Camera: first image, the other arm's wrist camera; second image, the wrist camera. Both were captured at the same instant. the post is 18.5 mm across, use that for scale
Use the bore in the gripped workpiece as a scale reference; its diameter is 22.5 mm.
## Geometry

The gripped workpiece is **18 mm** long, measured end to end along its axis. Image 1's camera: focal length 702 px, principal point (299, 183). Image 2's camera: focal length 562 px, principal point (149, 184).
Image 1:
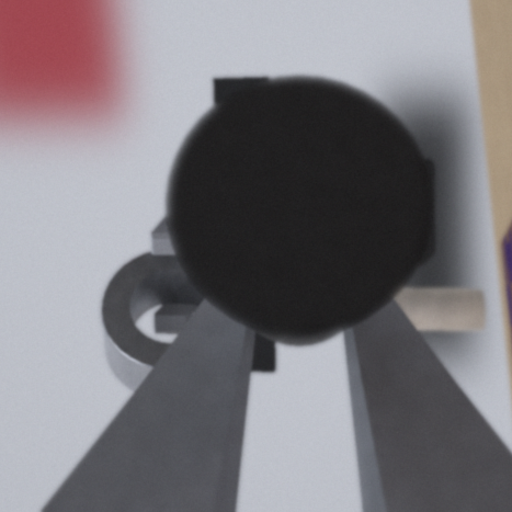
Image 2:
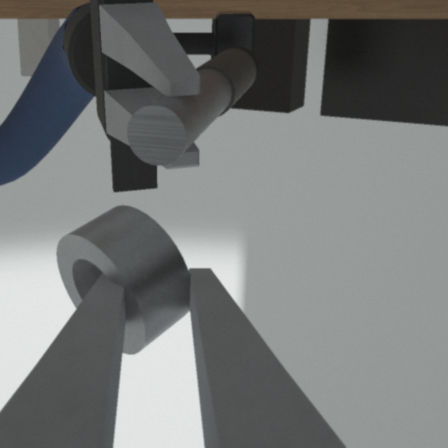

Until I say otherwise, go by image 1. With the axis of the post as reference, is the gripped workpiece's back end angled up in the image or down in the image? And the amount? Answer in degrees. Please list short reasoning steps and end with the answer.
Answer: Leading end at (173, 304)
10 mm back along its center line: (172, 323)
If it were straight, that would be at (179, 307)
The difference has a component of 16.6 px down in the image
At about 3.68 px/mm, that's 16.6 / 3.68 = 4.5 mm
Its back end leans asin(4.5 / 10) = 27° that way, so its leading end points up in the image
So: down, 27°
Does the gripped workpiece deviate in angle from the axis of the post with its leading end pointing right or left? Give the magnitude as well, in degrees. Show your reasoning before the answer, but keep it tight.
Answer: Leading end at (173, 304)
10 mm back along its center line: (172, 323)
If it were straight, that would be at (179, 307)
The difference has a component of 5.8 px left
At about 3.61 px/mm, that's 5.8 / 3.61 = 1.6 mm
Its back end leans asin(1.6 / 10) = 9° that way, so its leading end points right
So: right, 9°
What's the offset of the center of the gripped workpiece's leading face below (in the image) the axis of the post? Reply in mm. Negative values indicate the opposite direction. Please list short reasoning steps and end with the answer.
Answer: Leading end at (173, 304), post at (299, 306)
Gap along the axis ≈ 16.1 mm
Pushed straight on, it lands at (161, 299)
Its miss has a component of 7.4 px up in the image
Scale that way ≈ 4.18 px/mm
Offset = 7.4 / 4.18 = 1.8 mm
So: -1.8
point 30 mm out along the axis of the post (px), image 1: (299, 314)
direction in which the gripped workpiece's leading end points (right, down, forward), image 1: [0.16, -0.65, -0.74]
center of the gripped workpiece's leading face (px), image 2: (146, 262)
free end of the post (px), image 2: (156, 136)
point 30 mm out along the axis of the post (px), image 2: (116, 169)
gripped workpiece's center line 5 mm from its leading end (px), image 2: (133, 271)
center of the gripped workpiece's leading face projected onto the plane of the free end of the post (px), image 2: (163, 238)
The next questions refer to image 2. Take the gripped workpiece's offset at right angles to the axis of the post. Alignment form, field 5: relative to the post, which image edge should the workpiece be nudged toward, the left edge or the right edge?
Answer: Left edge
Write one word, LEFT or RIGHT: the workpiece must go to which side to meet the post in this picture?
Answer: LEFT
